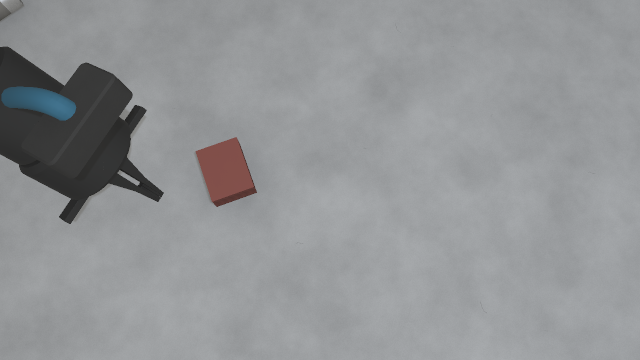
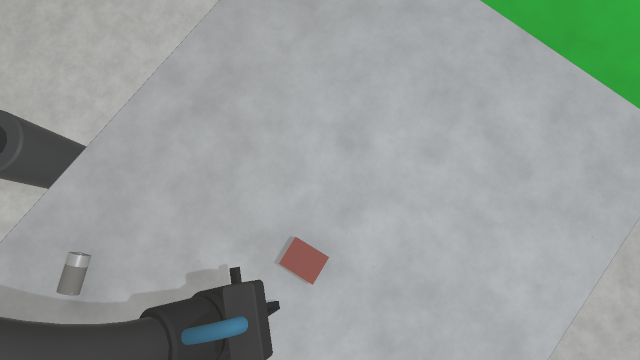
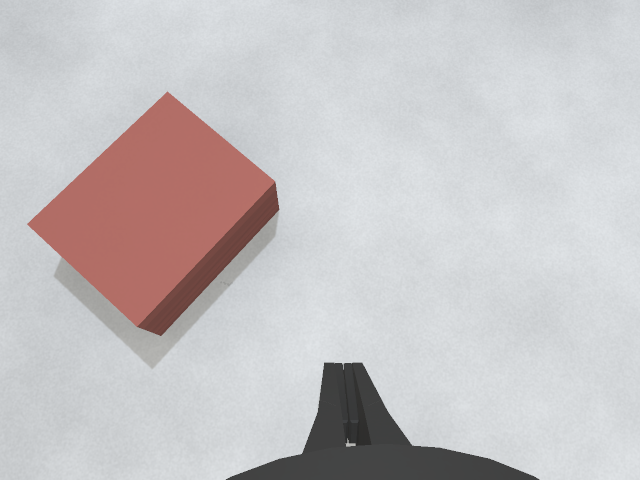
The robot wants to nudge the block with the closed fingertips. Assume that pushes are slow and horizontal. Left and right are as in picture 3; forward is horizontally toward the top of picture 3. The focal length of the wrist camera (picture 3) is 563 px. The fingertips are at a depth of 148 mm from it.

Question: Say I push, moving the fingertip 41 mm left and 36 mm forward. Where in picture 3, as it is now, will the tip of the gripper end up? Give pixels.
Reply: (194, 240)

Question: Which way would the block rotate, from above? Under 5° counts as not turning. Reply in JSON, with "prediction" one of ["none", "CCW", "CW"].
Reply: {"prediction": "none"}
